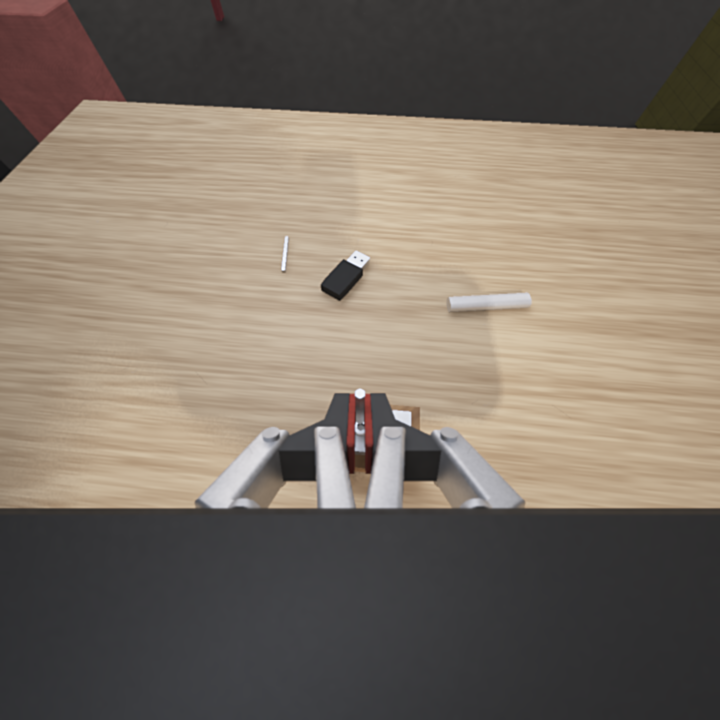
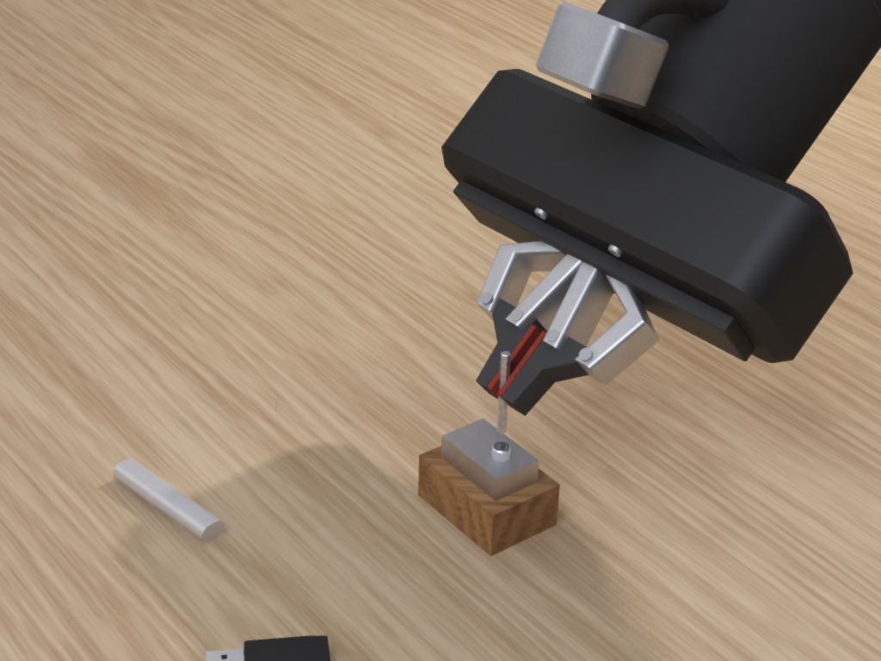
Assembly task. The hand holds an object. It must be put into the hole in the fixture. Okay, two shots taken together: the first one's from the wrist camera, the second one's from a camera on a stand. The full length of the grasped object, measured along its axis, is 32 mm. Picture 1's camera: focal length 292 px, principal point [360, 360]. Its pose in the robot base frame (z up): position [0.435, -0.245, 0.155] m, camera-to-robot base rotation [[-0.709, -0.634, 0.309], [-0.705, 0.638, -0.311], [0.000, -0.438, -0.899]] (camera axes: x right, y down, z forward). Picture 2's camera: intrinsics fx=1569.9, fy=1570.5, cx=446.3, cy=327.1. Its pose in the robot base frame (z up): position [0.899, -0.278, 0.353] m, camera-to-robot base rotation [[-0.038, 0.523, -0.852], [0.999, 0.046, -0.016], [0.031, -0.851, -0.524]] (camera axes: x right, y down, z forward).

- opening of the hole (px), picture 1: [360, 426]
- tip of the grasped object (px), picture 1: [360, 420]
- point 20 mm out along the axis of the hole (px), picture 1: [360, 413]
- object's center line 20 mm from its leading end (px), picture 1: [360, 405]
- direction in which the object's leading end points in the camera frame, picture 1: [0.00, 0.44, 0.90]
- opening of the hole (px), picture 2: [501, 446]
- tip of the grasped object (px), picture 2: [501, 431]
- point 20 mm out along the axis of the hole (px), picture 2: [504, 398]
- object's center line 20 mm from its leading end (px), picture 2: [504, 383]
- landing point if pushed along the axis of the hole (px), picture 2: [500, 447]
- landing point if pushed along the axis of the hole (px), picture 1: [360, 424]
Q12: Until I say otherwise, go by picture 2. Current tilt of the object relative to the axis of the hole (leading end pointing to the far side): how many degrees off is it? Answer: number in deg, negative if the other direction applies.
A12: 0
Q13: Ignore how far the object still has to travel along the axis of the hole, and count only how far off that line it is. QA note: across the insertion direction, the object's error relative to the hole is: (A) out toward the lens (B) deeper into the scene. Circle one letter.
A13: A
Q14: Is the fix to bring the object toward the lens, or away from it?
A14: Away from the lens, 0.9 mm.
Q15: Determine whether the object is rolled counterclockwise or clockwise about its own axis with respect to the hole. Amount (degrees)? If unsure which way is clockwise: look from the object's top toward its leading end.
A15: Unclear from this view: somewhere between 0° and 29° counterclockwise. I'd look again from closer, or from another side.
